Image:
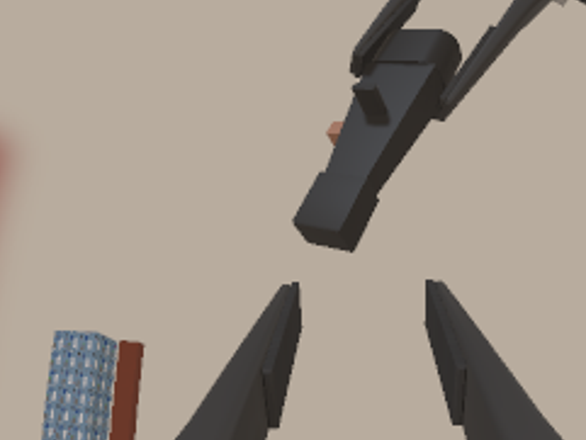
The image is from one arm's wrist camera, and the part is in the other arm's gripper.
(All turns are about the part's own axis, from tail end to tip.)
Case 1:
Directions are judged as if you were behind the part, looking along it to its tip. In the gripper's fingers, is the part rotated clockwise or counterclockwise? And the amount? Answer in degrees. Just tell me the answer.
30° clockwise
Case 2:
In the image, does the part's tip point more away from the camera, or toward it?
toward
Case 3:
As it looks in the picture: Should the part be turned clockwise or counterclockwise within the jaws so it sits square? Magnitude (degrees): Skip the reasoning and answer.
30° clockwise
